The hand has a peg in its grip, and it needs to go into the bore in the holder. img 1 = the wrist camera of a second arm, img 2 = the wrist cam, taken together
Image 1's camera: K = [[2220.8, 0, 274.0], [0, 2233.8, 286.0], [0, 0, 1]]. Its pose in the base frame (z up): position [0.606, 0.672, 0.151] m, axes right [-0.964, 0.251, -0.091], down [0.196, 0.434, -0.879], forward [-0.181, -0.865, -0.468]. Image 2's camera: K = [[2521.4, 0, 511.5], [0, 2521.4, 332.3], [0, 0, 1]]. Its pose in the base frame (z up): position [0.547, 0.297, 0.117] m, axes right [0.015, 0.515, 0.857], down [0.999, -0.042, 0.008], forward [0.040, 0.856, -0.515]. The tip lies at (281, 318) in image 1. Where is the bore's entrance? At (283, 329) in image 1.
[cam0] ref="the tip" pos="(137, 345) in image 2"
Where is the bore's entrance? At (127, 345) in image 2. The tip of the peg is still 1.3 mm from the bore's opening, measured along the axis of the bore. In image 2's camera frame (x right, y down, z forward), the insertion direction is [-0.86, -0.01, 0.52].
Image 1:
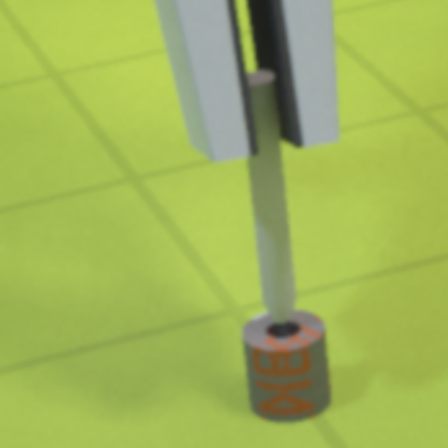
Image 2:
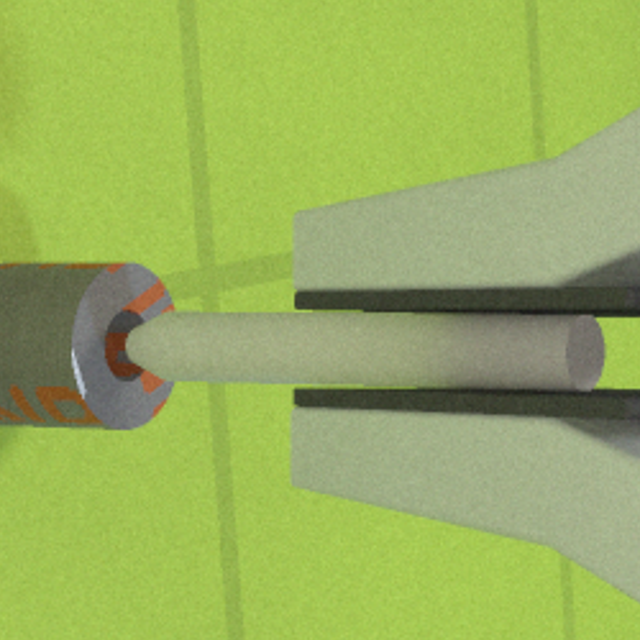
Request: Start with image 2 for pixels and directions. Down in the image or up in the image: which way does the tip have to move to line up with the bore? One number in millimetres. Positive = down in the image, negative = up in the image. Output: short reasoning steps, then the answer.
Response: Tip at (137, 345), bore at (127, 345)
Gap along the axis ≈ 1.3 mm
Pushed straight in, it lands at (121, 345)
Its miss has a component of 0.2 px up in the image
Scale that way ≈ 15.38 px/mm
Offset = 0.2 / 15.38 = 0.0 mm
So: 0.0

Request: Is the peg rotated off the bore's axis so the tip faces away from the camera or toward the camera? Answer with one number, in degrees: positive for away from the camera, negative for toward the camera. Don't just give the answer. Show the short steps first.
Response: If it were straight, the peg would be seen about 51° from end-on
It's seen about 50° from end-on
Its tail end leans 51 - 50 = 1° toward the camera, so its tip points away from the camera
So: 1

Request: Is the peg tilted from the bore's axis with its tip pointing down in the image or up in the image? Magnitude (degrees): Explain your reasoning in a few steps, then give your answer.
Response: Tip at (137, 345)
30 mm back along its center line: (533, 351)
If it were straight, that would be at (537, 351)
The difference has a component of 0.6 px down in the image
At about 17.11 px/mm, that's 0.6 / 17.11 = 0.0 mm
Its tail end leans asin(0.0 / 30) = 0° that way
So: 0°
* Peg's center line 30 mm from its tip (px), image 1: (258, 104)
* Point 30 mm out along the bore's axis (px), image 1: (261, 117)
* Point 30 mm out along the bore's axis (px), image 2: (523, 351)
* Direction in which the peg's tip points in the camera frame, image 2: [-0.85, -0.01, 0.53]
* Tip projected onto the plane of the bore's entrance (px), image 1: (282, 327)

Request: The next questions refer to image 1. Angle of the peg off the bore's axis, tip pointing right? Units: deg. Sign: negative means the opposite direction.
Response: 0
